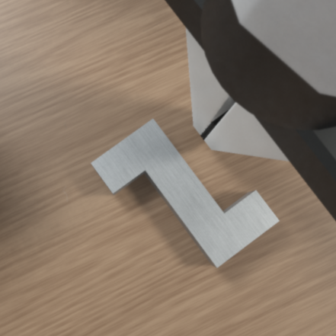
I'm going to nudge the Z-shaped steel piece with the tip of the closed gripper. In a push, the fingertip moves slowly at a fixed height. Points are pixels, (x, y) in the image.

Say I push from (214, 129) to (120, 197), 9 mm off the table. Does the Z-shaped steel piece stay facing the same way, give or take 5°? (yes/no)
no
